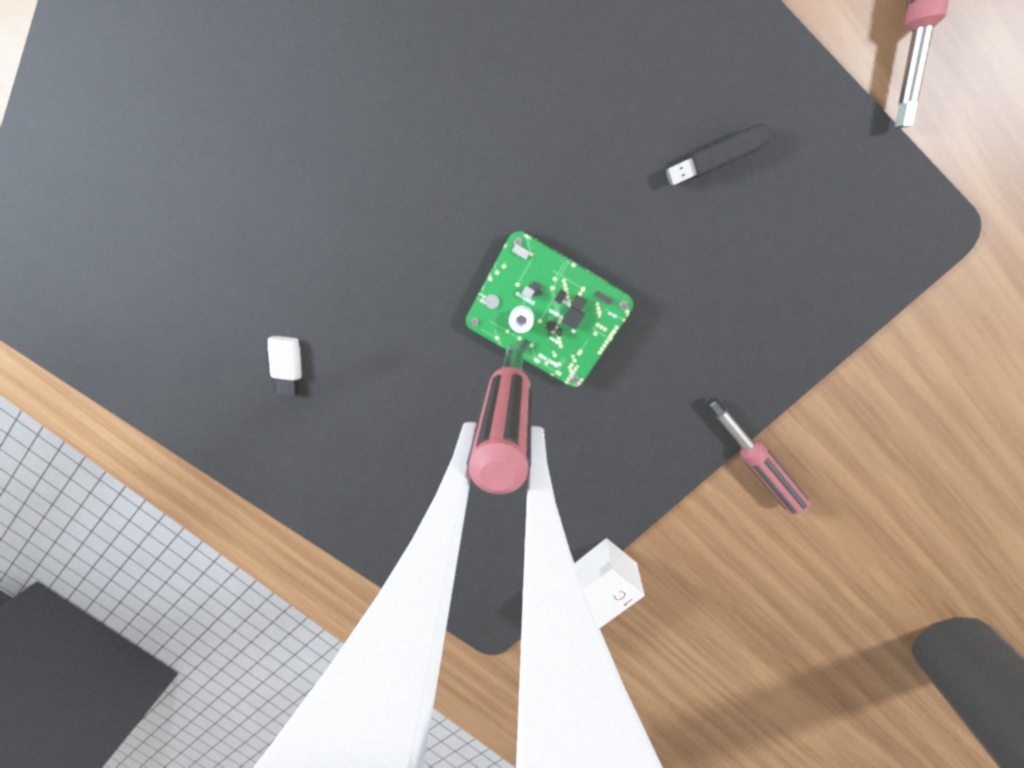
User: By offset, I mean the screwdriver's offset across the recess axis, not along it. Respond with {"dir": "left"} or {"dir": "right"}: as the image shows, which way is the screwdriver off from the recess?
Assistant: {"dir": "right"}
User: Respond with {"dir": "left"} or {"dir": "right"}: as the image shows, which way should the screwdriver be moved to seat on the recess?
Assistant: {"dir": "left"}
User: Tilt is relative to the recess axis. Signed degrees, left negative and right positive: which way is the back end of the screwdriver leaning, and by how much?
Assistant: +2.0°
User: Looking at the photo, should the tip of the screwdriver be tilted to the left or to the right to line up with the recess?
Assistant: To the right.
